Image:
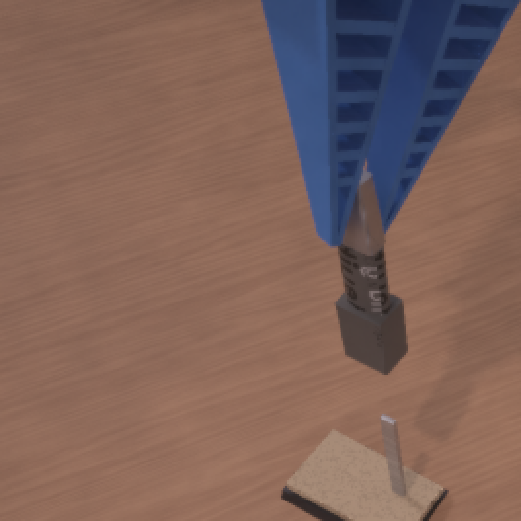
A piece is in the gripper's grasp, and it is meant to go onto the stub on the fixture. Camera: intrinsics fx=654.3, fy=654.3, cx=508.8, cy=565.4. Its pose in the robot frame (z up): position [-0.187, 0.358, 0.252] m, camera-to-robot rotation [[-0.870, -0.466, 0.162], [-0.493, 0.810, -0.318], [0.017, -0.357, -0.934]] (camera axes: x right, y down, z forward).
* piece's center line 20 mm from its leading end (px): (369, 303)

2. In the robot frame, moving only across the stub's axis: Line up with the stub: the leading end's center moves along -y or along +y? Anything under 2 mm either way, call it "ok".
+y
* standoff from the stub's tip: 27.0 mm

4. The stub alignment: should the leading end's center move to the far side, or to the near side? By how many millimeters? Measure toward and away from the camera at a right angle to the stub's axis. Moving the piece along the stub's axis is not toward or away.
near side, 4.1 mm

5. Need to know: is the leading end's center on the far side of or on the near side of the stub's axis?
far side
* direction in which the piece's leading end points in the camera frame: [-0.07, 0.44, 0.90]

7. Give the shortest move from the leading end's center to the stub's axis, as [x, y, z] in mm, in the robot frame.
[-2.8, 2.9, 0.3]

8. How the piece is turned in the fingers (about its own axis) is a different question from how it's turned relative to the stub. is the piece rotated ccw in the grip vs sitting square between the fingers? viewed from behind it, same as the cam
yes
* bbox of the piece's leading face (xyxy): [344, 330, 409, 376]
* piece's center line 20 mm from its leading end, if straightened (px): (369, 303)
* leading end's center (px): (377, 353)
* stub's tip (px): (387, 417)
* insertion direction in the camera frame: [-0.07, 0.44, 0.90]
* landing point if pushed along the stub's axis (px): (385, 408)

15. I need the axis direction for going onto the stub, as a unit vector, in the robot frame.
[0.00, 0.10, -0.99]

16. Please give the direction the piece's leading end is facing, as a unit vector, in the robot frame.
[0.00, 0.10, -0.99]
